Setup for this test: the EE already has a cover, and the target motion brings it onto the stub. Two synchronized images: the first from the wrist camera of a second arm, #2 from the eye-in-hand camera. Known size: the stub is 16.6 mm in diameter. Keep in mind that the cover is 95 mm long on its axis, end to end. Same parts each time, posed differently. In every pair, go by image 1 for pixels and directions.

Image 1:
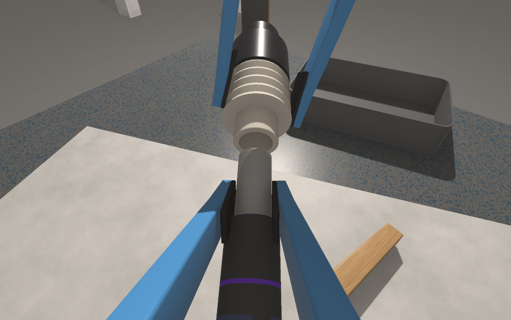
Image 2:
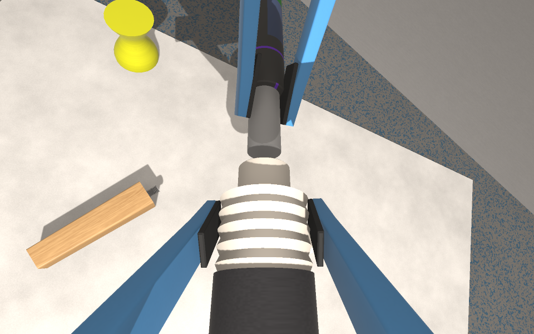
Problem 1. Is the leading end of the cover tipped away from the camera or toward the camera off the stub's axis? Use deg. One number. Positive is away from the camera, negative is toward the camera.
0
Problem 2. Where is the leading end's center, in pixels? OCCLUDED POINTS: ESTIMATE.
(255, 143)
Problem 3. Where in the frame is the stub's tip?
(255, 157)
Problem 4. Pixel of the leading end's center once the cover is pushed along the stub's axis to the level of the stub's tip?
(255, 157)

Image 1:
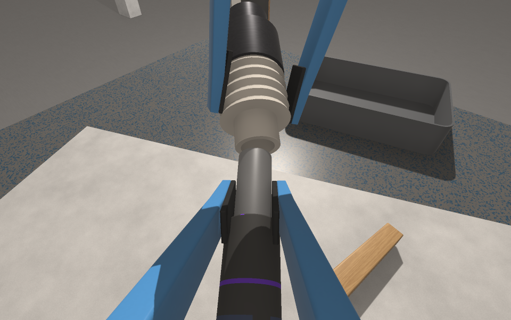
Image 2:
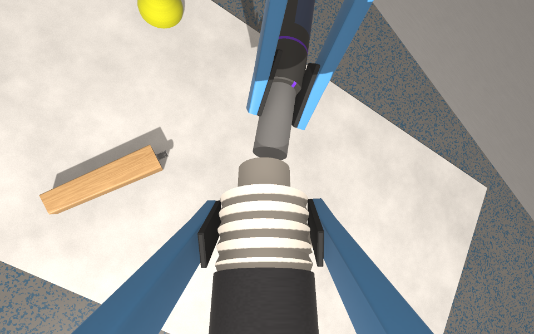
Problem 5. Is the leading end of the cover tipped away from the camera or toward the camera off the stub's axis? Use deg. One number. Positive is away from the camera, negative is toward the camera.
10
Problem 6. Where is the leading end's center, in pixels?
(257, 147)
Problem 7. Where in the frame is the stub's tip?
(255, 157)
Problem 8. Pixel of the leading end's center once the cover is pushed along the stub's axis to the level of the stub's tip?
(257, 159)
